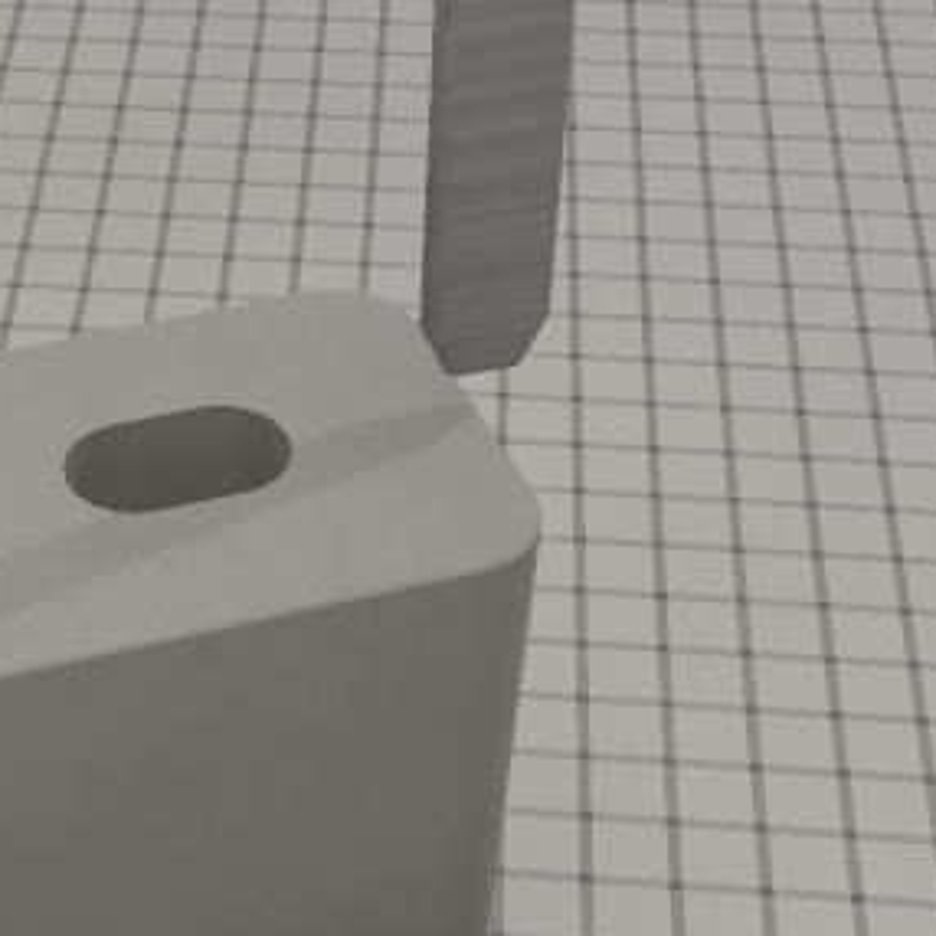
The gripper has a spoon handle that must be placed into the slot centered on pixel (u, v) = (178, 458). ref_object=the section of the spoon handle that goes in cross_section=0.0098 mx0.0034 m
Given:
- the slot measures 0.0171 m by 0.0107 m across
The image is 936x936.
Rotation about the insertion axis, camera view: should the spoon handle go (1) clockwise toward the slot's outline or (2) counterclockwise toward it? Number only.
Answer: 2
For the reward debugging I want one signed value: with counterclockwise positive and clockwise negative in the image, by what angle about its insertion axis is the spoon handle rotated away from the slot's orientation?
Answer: -4°
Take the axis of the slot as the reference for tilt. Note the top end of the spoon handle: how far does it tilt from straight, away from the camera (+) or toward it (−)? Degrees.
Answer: 4°
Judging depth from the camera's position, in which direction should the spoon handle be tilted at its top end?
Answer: Toward the camera's position
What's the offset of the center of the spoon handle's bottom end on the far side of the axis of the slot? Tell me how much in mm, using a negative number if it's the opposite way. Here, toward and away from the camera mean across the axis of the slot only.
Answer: 9.2
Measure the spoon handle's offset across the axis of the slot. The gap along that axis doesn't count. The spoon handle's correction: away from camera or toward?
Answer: Toward the camera.
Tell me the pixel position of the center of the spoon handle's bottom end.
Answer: [481, 364]
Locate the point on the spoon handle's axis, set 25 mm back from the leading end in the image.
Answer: [501, 51]
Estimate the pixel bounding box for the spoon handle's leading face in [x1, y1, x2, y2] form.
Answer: [443, 352, 520, 376]
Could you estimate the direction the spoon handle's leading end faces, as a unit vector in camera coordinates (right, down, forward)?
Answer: [0.05, 0.76, 0.65]
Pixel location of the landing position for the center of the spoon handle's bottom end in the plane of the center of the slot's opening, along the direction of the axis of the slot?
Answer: [478, 396]
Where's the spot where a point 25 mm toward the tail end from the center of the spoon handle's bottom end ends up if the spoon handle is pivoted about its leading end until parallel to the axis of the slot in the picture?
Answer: [513, 63]
